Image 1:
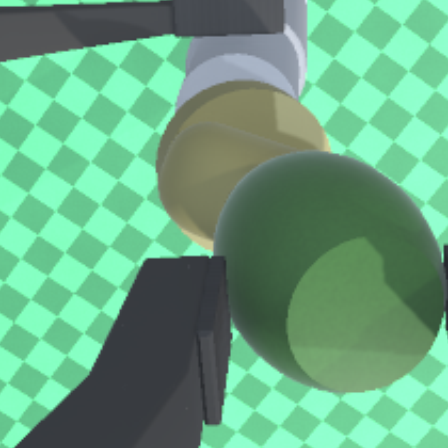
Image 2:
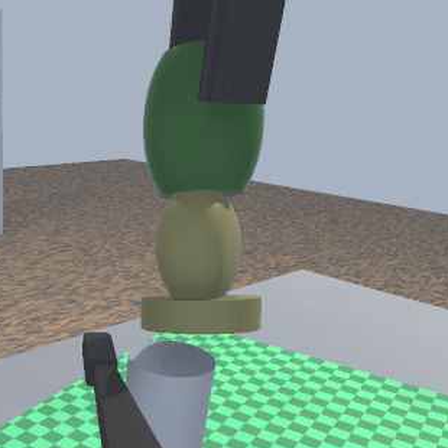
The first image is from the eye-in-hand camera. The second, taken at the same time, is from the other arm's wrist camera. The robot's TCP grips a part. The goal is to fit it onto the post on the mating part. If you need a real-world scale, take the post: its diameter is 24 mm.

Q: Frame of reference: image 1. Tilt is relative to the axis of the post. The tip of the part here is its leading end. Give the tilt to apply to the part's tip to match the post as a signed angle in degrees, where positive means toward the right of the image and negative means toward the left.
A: +16°
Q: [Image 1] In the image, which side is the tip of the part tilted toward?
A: Left
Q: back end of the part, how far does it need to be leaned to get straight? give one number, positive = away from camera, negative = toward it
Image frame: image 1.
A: +7°
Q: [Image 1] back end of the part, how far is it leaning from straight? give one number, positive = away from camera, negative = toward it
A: -7°
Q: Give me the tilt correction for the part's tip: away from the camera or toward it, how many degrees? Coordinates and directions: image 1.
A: Toward the camera, 7°
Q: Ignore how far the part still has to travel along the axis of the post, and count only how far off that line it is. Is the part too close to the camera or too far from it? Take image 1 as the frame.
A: Too far
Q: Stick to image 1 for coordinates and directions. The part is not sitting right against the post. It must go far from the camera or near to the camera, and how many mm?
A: Near to the camera, by 6.4 mm.
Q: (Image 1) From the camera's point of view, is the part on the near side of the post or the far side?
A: The far side.
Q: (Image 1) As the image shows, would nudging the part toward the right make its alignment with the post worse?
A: Yes
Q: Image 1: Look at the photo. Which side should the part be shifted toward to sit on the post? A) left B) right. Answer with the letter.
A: A
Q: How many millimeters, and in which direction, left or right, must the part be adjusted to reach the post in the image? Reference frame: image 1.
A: 2.2 mm, left
